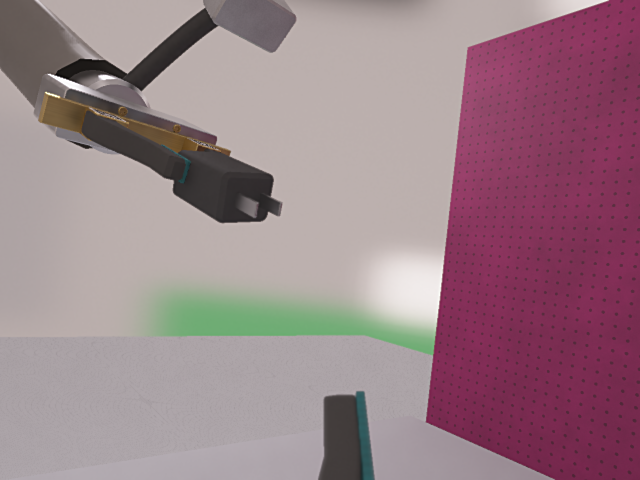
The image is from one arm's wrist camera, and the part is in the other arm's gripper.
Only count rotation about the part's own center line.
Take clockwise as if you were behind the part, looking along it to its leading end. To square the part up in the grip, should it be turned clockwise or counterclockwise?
Counterclockwise

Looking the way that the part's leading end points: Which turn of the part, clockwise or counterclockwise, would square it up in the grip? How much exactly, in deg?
10 degrees counterclockwise
